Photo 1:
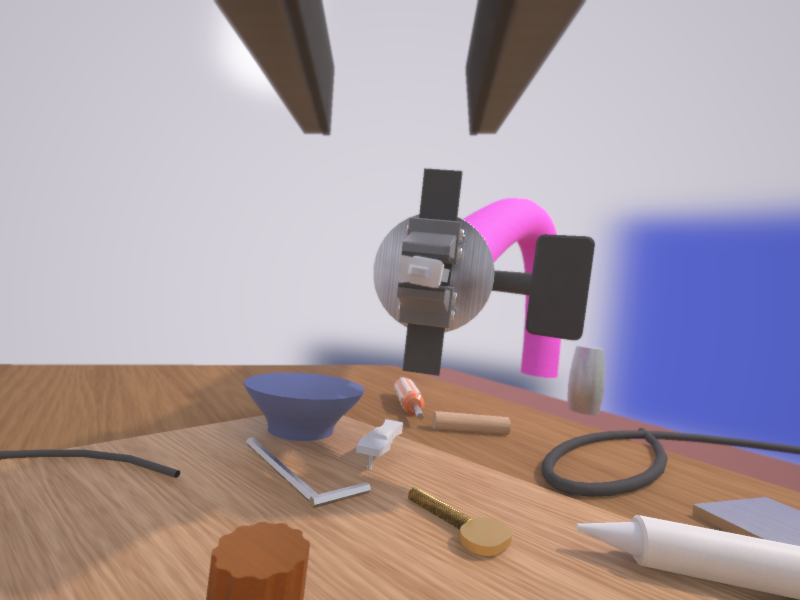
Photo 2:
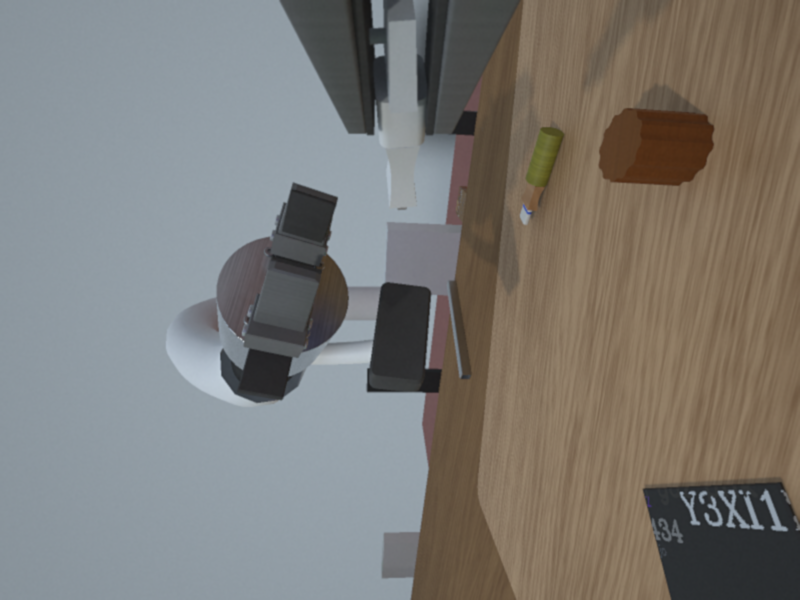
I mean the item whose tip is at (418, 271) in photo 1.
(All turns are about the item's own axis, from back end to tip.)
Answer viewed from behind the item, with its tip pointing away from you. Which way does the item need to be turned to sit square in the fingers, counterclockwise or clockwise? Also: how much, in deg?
Clockwise, 5°
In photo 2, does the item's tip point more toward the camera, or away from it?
Away
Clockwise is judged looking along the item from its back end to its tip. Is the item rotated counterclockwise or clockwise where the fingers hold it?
Counterclockwise
